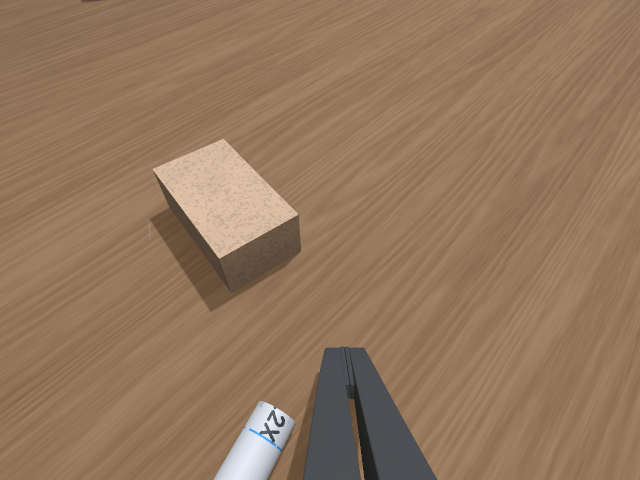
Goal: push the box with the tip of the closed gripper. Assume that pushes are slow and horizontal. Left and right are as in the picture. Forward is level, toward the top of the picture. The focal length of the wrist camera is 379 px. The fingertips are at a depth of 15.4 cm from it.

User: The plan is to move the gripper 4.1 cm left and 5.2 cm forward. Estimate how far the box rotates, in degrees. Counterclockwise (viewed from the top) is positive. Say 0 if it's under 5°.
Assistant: 0

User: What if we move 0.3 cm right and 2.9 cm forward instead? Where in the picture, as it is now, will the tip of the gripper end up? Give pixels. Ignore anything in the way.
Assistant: (348, 289)

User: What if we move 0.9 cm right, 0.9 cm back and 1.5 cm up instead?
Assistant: (373, 360)

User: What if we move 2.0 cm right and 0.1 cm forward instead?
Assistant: (392, 349)

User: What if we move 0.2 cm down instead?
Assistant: (344, 354)
